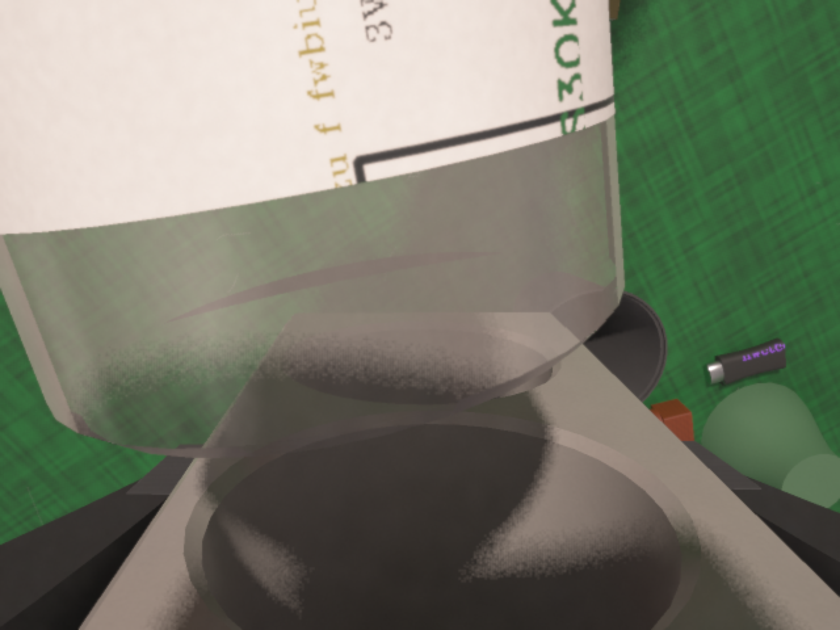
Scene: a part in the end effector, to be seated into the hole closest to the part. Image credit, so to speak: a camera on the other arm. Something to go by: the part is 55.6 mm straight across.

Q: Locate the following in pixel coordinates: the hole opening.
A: [440, 500]

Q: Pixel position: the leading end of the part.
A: [346, 321]

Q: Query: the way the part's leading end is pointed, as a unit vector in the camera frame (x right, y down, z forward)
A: [0.16, 0.93, 0.33]

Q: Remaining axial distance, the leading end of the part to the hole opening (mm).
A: 31.0 mm

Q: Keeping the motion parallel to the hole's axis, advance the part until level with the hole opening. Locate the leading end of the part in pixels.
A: [352, 581]

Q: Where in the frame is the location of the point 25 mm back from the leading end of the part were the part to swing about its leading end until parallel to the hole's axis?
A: [340, 65]

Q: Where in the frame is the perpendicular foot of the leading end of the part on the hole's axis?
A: [442, 288]

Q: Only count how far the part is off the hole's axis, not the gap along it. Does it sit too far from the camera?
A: No.

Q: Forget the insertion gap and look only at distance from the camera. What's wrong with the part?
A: Too close to the camera.

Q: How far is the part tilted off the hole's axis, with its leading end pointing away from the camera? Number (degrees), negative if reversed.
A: +5

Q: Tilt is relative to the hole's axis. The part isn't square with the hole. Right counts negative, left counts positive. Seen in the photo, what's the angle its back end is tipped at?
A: 10°

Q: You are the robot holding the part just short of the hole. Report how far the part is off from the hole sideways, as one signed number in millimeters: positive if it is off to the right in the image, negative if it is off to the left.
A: -11.2 mm

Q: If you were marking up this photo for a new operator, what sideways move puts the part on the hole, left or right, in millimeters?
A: Right, 11.2 mm
